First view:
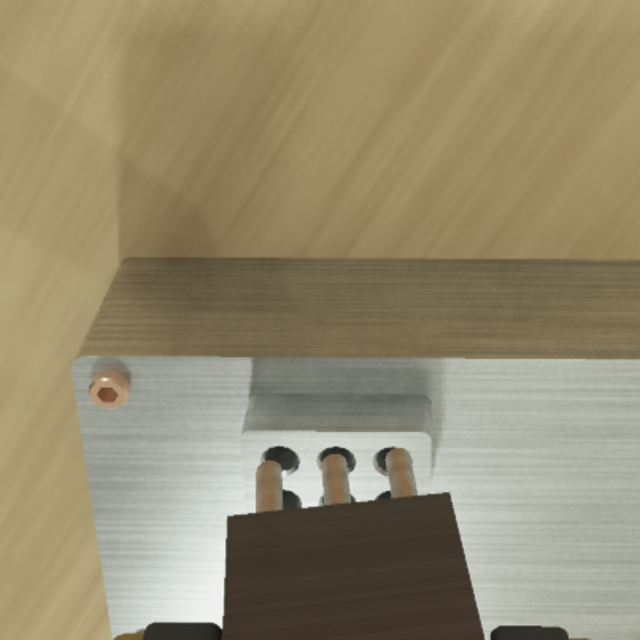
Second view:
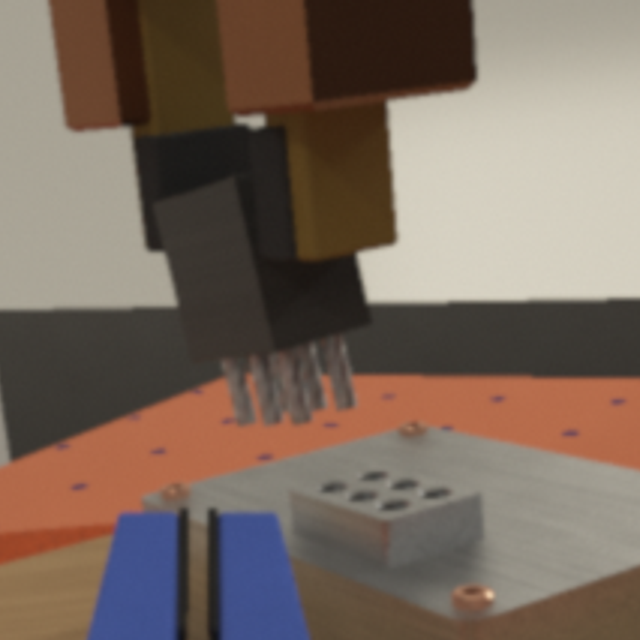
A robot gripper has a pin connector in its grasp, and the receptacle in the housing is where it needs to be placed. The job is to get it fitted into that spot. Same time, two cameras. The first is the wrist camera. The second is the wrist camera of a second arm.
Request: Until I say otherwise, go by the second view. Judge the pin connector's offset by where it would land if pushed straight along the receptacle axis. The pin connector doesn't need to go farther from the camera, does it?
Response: Yes, it does.

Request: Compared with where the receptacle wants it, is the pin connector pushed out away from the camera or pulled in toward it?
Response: Pulled in

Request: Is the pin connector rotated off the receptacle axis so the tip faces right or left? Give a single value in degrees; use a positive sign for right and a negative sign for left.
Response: 8

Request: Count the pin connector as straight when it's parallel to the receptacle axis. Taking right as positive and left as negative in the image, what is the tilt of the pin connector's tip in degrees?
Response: 8°

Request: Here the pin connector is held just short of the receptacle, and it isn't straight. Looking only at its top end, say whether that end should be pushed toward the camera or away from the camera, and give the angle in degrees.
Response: Toward the camera, 5°

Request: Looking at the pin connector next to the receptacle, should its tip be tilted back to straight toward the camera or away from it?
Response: Its tip should be tilted back away from the camera.

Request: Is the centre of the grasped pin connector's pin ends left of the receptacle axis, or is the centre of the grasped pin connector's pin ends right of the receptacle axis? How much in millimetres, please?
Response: 12.1 mm left

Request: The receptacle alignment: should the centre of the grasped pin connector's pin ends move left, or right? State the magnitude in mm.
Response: 12.1 mm right
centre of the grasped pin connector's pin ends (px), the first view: x=334, y=490
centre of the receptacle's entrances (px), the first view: x=337, y=483
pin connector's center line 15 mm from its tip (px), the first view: x=344, y=589
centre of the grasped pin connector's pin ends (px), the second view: x=296, y=416
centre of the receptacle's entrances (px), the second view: x=382, y=490
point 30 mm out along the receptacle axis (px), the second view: x=366, y=299
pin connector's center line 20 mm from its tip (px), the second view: x=265, y=285
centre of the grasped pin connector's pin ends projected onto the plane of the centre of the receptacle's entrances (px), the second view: x=305, y=509
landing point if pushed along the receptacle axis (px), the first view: x=343, y=407

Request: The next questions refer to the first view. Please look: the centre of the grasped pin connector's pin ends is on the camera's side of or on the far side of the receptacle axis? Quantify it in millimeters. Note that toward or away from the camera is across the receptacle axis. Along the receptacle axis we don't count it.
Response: 13.8 mm to the camera's side

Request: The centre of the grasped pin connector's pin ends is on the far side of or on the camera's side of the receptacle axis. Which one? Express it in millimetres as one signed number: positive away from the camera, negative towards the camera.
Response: -13.8
